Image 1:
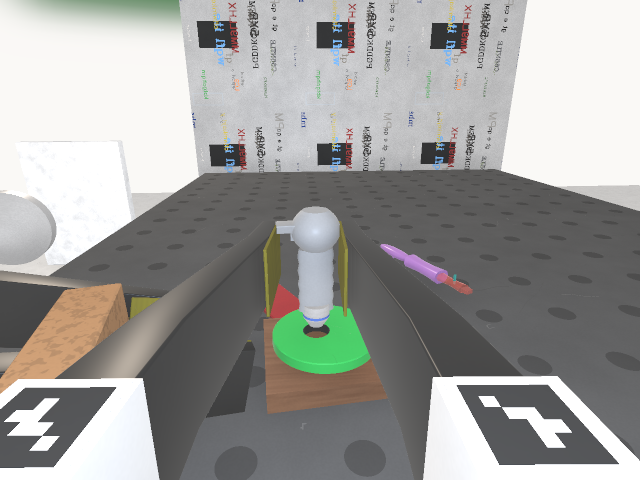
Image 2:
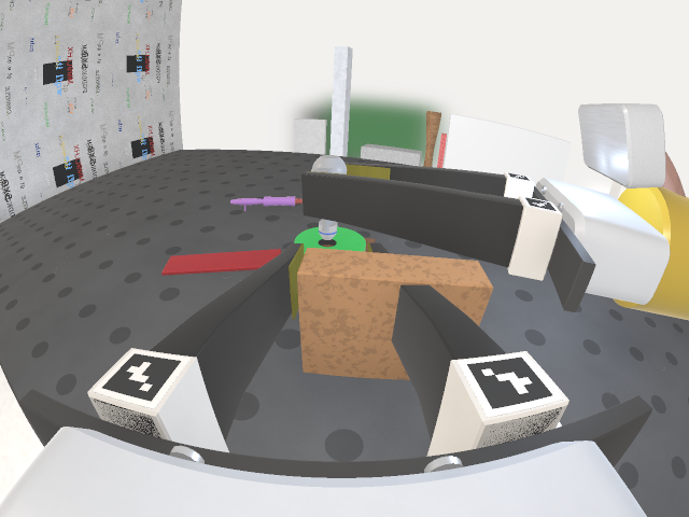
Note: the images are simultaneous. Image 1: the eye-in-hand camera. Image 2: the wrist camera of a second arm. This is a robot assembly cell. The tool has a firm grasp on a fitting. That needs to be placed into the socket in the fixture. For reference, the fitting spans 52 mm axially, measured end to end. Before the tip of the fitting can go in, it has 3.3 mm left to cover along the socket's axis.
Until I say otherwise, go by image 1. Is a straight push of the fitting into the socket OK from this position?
Yes. It's lined up and straight, so slide it straight in.
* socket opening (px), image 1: (316, 330)
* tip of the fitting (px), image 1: (316, 323)
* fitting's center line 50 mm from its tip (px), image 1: (315, 214)
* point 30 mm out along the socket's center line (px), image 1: (315, 268)
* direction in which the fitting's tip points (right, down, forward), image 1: [0.00, 0.94, 0.33]
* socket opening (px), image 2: (327, 242)
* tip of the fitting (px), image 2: (327, 238)
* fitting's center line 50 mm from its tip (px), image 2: (329, 160)
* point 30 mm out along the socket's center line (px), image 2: (328, 198)
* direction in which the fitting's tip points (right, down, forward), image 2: [-0.05, 0.87, 0.50]
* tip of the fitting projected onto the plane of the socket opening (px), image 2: (327, 242)
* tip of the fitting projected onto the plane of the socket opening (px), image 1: (316, 330)
